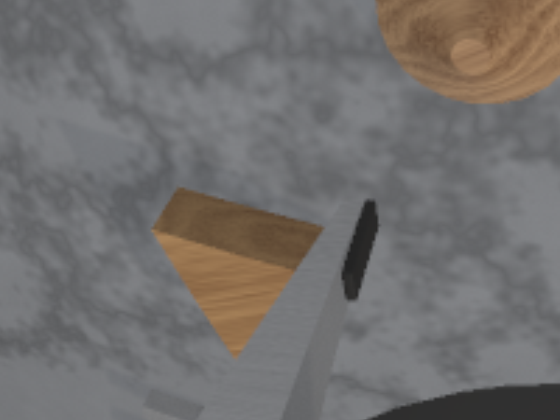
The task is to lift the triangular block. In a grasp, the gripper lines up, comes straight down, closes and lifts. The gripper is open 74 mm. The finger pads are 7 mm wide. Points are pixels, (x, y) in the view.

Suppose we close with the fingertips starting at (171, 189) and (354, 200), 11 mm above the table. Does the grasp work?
No
